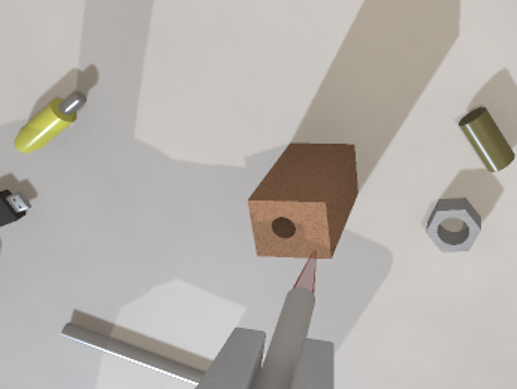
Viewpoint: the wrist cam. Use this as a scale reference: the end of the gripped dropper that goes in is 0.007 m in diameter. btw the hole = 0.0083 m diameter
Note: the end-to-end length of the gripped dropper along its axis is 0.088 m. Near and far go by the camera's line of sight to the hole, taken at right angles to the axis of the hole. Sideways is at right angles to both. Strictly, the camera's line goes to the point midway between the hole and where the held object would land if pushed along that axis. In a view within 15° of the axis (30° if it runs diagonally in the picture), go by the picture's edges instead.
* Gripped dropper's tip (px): (314, 252)
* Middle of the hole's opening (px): (283, 227)
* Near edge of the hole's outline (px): (288, 218)
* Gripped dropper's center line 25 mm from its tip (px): (303, 290)
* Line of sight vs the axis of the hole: 36 degrees
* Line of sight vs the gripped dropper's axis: 27 degrees
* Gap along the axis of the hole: 7.3 mm
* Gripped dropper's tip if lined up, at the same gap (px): (276, 239)
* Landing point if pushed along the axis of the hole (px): (320, 239)
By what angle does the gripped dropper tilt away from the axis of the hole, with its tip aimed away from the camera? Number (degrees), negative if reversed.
11
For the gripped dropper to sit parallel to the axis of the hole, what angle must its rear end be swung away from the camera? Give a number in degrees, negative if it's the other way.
11
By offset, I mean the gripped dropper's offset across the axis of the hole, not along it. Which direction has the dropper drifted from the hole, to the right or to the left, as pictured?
It has drifted to the right.
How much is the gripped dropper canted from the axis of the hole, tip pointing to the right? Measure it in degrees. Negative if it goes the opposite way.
-3
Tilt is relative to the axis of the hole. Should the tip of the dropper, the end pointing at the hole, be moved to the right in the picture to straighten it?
Yes
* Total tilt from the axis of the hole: 11 degrees
